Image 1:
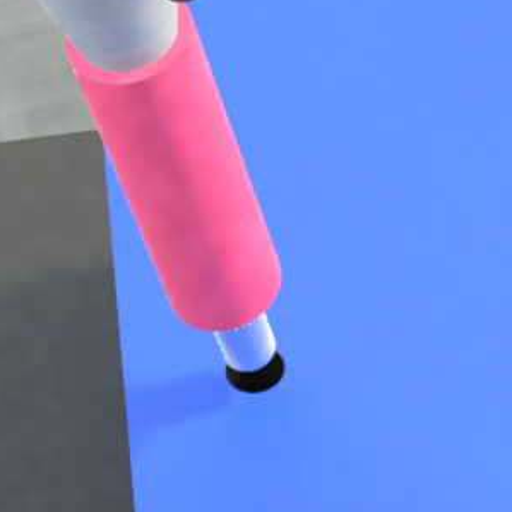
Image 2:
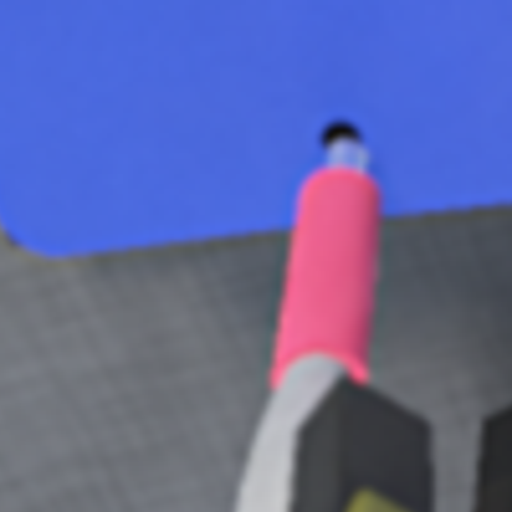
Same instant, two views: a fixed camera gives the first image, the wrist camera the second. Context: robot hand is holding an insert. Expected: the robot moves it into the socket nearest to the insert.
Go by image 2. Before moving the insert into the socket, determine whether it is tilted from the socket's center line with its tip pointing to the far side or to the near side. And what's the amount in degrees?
Near side, 6°
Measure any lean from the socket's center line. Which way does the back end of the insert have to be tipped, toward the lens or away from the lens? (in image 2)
Toward the lens
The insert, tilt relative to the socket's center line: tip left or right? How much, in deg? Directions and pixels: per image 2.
Left, 5°
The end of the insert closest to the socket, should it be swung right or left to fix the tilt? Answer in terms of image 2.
It should be swung right.
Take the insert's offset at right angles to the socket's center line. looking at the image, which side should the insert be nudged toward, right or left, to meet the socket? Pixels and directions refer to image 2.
left
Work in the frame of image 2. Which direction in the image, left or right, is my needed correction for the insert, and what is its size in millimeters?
Left, 1 mm
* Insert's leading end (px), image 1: (250, 350)
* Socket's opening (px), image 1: (255, 368)
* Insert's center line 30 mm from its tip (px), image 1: (145, 77)
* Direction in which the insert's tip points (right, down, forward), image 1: [0.11, 0.62, 0.77]
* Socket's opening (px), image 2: (341, 139)
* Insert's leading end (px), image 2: (347, 154)
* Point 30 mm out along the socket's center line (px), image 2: (296, 292)
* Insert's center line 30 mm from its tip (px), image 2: (323, 349)
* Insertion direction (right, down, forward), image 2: [0.06, -0.61, 0.79]
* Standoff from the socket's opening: 4 mm
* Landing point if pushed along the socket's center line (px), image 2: (351, 139)
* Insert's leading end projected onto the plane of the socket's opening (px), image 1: (254, 380)
